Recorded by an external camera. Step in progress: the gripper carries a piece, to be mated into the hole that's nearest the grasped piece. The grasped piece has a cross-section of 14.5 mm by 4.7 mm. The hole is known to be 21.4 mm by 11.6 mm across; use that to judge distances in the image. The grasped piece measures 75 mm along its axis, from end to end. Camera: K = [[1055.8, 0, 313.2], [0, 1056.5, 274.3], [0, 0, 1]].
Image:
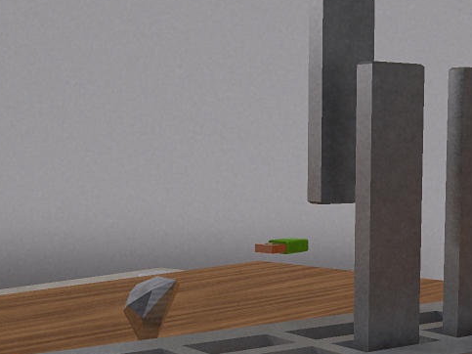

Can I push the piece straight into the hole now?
Yes. It's lined up and straight, so push it straight in.
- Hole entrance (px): (337, 330)
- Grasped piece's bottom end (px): (339, 203)
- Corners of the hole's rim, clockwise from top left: (283, 331), (356, 321), (389, 328), (315, 339)
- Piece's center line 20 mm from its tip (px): (341, 111)
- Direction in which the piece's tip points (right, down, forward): [-0.01, 0.99, 0.13]
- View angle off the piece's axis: 86.4 degrees
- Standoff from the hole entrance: 28.6 mm
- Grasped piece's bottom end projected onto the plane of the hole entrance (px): (338, 331)
